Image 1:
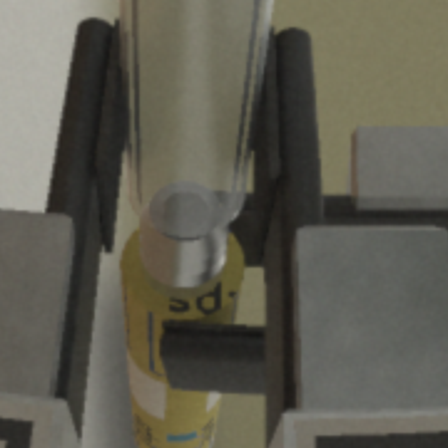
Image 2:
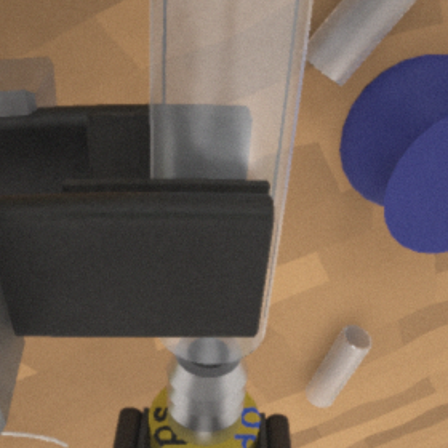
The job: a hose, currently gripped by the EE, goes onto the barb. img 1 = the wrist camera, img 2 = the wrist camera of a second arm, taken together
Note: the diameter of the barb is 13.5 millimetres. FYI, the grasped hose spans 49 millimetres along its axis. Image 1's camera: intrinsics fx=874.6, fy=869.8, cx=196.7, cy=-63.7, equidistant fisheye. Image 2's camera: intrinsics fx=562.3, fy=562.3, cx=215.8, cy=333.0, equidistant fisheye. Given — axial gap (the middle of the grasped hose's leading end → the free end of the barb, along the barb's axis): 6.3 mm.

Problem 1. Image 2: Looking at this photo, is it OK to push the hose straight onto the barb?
Yes. It's lined up and straight, so slide it straight on.
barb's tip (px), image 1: [185, 210]
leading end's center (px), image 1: [186, 187]
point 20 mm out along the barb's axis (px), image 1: [189, 130]
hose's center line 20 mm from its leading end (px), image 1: [190, 100]
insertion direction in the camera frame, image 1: [-0.04, 0.76, 0.65]
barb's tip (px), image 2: [208, 352]
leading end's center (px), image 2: [210, 323]
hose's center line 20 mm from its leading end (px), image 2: [217, 210]
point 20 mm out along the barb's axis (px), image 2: [214, 250]
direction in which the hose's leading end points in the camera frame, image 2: [-0.05, 0.70, 0.71]
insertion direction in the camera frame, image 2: [-0.05, 0.70, 0.71]
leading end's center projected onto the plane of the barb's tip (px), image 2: [208, 352]
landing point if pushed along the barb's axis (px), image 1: [185, 210]
